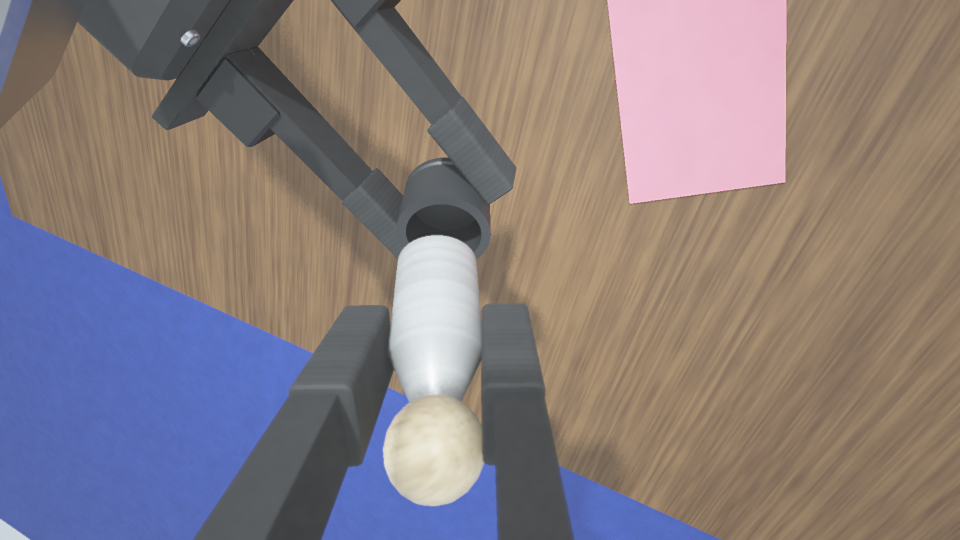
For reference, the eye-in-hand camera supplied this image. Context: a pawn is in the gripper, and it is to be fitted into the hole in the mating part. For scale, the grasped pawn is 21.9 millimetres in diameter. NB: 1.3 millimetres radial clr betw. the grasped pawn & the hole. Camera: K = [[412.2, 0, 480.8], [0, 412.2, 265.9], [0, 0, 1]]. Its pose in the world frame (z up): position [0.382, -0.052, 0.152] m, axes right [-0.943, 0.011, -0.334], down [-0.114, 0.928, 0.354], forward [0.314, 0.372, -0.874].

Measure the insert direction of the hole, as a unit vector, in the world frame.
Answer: [0.30, -0.39, -0.87]
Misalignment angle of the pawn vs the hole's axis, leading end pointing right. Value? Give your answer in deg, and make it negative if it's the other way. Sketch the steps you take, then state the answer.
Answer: Leading end at [437, 263]
50 mm back along its center line: [435, 443]
If it were straight, that would be at [418, 443]
The difference has a component of 16.4 px right
At about 5.14 px/mm, that's 16.4 / 5.14 = 3.2 mm
Its back end leans asin(3.2 / 50) = 4° that way, so its leading end points left
So: -4
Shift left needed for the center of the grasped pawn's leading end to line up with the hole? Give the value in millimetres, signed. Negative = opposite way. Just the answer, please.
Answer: -1.0
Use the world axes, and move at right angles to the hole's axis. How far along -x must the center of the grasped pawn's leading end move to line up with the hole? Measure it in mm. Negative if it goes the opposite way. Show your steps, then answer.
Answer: Move right ≈ 1.0 mm, along [-0.91, 0.14, -0.38]
Move to the far side ≈ 5.9 mm, along [0.27, 0.91, -0.32]
x: 1.0 × -0.91 + 5.9 × 0.27 = 0.7 mm
So: -0.7
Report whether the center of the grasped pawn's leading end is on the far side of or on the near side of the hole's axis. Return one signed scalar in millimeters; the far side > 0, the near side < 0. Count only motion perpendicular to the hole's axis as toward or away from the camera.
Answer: -5.9
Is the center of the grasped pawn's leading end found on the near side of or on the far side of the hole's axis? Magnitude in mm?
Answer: near side, 5.9 mm
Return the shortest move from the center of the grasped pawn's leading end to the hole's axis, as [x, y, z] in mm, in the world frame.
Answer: [0.7, 5.5, -2.3]
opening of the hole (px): [443, 234]
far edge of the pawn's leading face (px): [435, 288]
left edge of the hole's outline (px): [405, 230]
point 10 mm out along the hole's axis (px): [441, 256]
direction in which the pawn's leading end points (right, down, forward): [-0.07, -0.70, 0.71]
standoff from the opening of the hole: 19.4 mm
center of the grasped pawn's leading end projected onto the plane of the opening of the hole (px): [442, 220]
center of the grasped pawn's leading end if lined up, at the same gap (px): [439, 278]
